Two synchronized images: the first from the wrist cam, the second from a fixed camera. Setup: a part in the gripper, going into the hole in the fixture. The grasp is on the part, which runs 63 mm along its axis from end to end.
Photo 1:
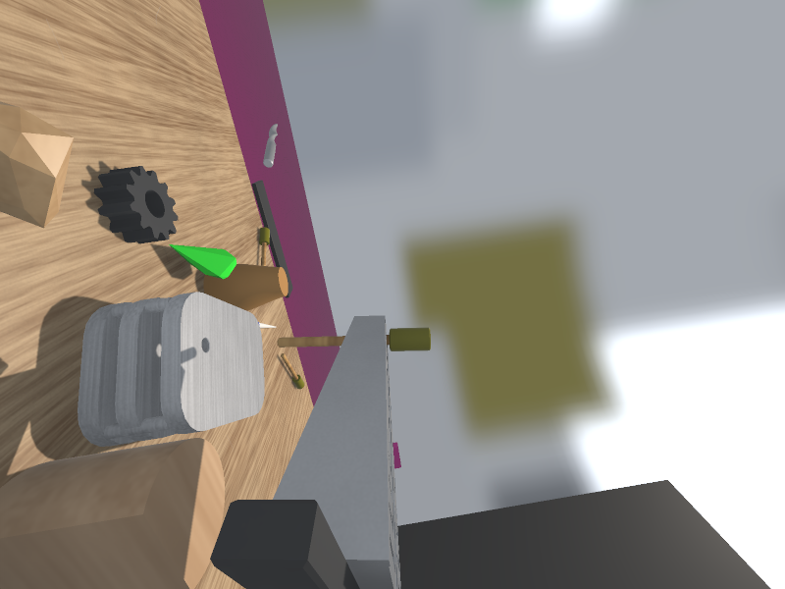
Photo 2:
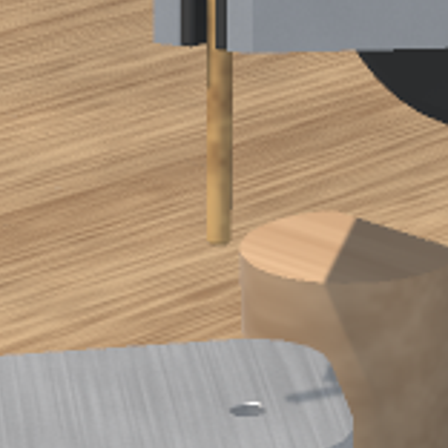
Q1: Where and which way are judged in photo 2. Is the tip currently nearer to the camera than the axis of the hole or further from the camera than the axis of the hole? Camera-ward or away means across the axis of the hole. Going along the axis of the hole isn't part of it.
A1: Further
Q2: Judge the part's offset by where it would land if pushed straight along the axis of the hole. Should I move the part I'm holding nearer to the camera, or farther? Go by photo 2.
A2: I should move it nearer.
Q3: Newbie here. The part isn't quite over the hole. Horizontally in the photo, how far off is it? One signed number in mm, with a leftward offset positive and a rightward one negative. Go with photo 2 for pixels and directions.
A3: +4 mm
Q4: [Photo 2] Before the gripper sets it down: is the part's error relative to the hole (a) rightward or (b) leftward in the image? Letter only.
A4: b
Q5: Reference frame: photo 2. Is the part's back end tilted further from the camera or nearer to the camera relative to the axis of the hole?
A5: Further
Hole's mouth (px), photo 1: (205, 345)
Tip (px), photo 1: (278, 342)
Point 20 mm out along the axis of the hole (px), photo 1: (255, 337)
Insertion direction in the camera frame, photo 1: [-0.99, 0.15, -0.03]
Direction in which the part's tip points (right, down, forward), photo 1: [-1.00, 0.03, 0.05]
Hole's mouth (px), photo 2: (248, 409)
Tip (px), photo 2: (218, 244)
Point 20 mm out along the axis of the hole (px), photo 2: (244, 296)
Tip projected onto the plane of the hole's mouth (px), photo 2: (224, 404)
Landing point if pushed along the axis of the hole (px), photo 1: (210, 352)
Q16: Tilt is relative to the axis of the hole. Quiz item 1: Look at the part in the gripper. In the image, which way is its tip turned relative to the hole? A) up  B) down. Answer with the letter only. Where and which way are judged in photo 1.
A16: A
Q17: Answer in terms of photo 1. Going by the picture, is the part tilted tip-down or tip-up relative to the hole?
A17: tip-up
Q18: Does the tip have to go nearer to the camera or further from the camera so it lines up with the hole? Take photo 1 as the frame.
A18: Nearer
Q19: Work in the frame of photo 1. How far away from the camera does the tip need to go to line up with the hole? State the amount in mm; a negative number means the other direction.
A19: -3
